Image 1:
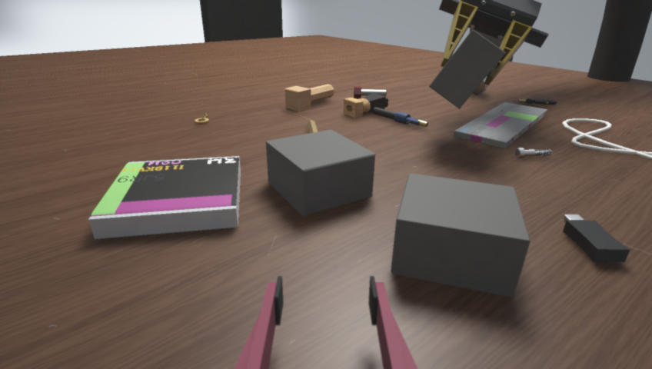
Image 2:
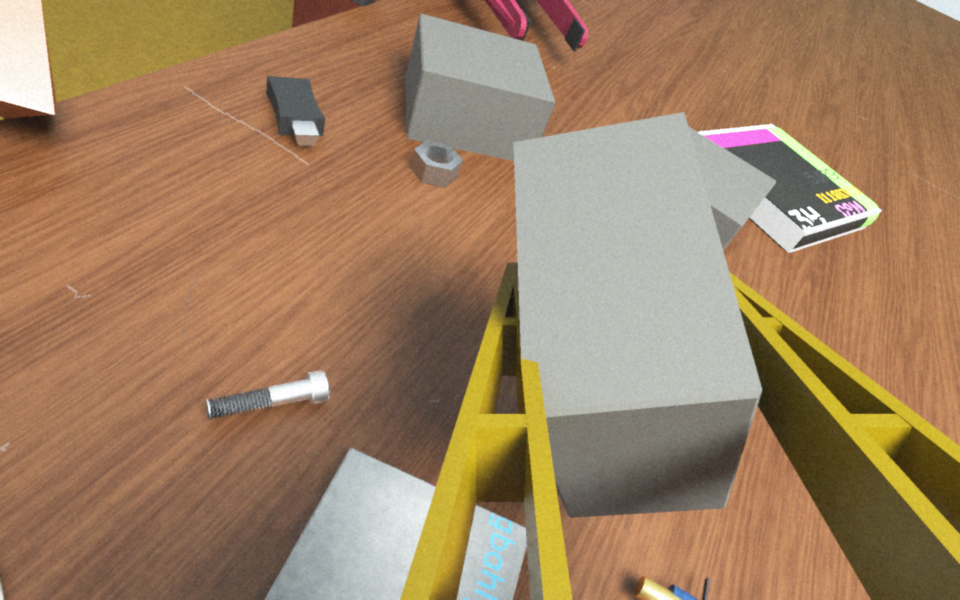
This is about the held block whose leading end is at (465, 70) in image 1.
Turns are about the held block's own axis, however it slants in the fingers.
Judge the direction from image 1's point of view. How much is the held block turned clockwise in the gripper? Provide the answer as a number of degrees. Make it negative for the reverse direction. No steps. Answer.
13
